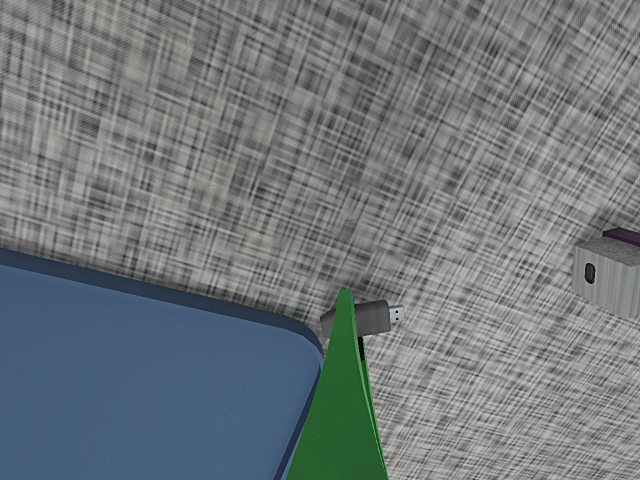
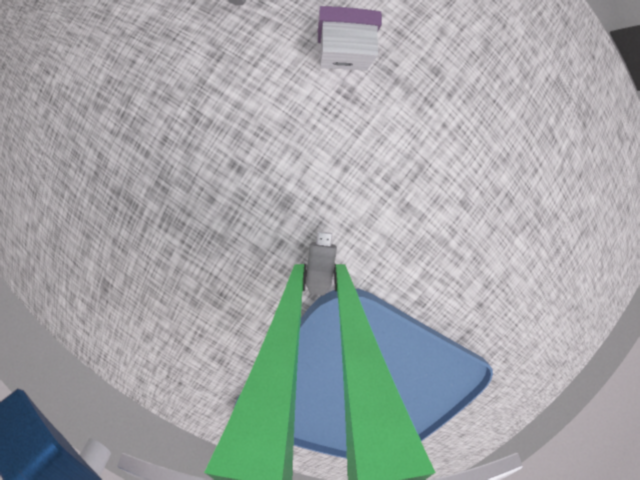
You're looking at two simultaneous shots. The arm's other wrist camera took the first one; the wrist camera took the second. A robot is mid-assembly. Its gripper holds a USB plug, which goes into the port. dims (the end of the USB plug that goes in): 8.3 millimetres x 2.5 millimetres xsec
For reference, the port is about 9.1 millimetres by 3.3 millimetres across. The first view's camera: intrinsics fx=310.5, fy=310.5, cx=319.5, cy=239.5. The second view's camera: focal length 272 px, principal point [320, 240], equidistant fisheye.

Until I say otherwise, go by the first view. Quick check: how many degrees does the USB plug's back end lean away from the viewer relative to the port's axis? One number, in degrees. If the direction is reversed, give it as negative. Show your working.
If it were straight, the USB plug would be seen about 77° from end-on
It's seen about 75° from end-on
Its back end leans 77 - 75 = 2° toward the viewer, so its tip points away from the viewer
=> -2
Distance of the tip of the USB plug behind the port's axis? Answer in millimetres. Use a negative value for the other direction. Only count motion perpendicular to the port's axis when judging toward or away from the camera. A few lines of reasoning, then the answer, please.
The first view: tip at [403, 312], port at [589, 273]
The second view: tip at [325, 232], port at [342, 64]
Let g be the gap along the axis, d the offset away from the first view's camera, and s the offset downward in the first view
s ≈ -5.4 mm
In the first view it looks 66.0 mm out along the axis: 0.77 g + 0.64 d + 0.01 s = 66.0
In the second view it looks -7.6 mm across the axis (right is positive): 0.52 d + 0.86 s = -7.6
Solving: g = 90.5 mm, d = -5.7 mm
=> -5.7
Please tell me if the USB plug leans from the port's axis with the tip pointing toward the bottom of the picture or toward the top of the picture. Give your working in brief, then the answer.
Tip at [403, 312]
30 mm back along its center line: [337, 324]
If it were straight, that would be at [338, 330]
The difference has a component of 6.7 px toward the top of the picture
At about 2.36 px/mm, that's 6.7 / 2.36 = 2.8 mm
Its back end leans asin(2.8 / 30) = 5° that way, so its tip points toward the bottom of the picture
=> Down
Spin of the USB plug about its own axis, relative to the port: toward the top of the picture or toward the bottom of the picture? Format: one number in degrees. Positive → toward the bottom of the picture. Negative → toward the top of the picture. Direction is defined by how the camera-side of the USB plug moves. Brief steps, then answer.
Across its tip, its midline runs from [402, 304] to [403, 320]
Matched to the port, that would run from [403, 304] to [403, 320]
So it's rolled about 2° toward the top of the picture
=> -2
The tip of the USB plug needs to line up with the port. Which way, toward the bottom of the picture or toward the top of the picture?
Down
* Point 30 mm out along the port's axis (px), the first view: [529, 290]
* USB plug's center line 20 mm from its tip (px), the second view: [320, 266]
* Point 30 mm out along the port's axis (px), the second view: [342, 118]
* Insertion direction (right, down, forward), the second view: [0.01, -0.95, -0.30]
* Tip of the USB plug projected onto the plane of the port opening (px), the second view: [327, 62]
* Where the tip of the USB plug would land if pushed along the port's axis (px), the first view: [593, 259]
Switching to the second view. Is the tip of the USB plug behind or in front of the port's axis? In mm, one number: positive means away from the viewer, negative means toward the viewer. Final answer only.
-2.0
